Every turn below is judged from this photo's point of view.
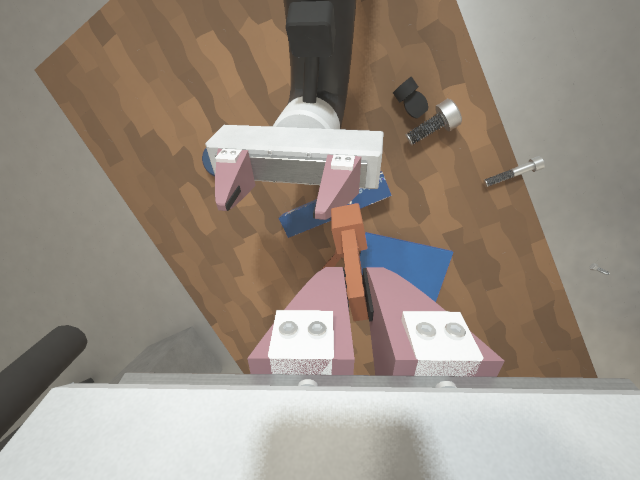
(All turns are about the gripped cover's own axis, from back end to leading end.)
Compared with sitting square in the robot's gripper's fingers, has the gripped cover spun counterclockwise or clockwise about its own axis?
counterclockwise
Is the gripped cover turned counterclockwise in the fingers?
yes
